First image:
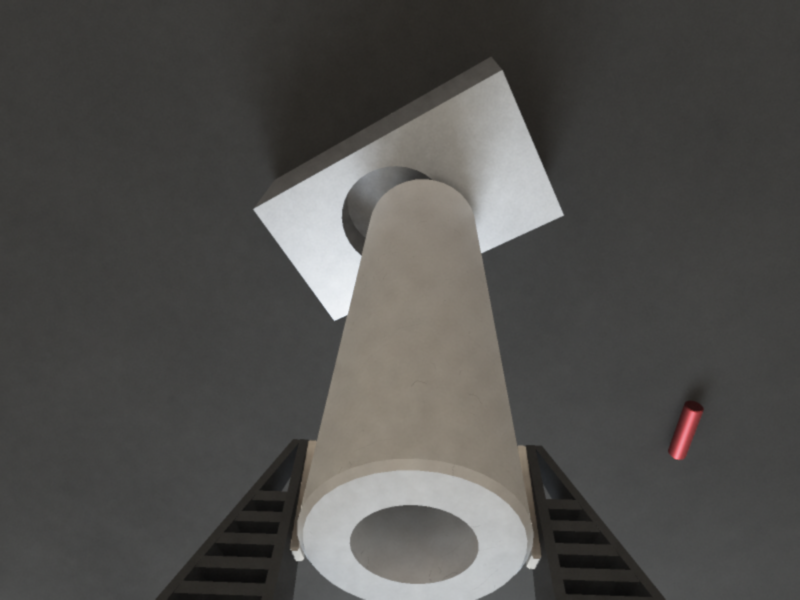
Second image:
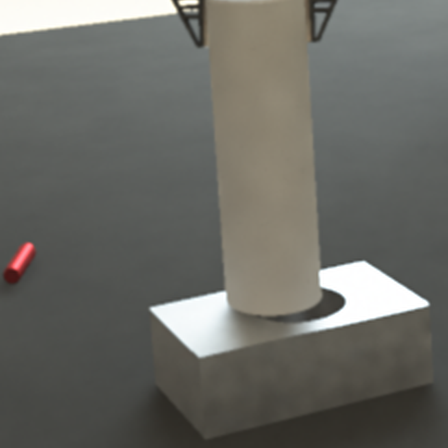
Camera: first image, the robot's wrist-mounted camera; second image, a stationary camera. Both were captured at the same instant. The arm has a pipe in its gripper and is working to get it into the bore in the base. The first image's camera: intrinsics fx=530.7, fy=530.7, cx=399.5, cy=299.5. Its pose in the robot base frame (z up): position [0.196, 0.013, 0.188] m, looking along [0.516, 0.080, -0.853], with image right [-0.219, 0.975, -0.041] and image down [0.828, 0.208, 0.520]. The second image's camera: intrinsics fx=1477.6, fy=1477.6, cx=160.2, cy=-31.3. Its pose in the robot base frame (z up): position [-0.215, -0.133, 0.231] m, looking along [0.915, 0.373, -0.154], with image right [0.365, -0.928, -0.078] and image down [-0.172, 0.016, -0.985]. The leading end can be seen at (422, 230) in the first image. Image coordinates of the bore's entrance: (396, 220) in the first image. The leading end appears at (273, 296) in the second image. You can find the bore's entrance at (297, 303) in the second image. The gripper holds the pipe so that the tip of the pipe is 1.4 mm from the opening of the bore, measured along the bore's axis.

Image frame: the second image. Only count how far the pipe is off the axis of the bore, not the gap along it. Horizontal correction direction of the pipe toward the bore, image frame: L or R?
R

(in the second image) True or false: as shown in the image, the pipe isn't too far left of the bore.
False

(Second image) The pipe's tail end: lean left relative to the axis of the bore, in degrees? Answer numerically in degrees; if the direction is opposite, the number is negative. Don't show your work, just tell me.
0

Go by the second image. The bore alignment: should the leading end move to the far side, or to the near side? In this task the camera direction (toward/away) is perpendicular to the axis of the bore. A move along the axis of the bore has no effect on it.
near side

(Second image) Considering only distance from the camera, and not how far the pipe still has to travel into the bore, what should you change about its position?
Move it closer to the camera
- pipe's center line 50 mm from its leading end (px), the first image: (420, 315)
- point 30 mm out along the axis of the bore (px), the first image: (391, 262)
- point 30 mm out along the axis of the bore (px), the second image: (291, 222)
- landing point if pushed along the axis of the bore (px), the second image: (274, 300)
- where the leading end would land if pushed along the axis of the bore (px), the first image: (422, 229)

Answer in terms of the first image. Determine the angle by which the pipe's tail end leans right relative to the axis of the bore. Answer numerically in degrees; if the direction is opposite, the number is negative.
0
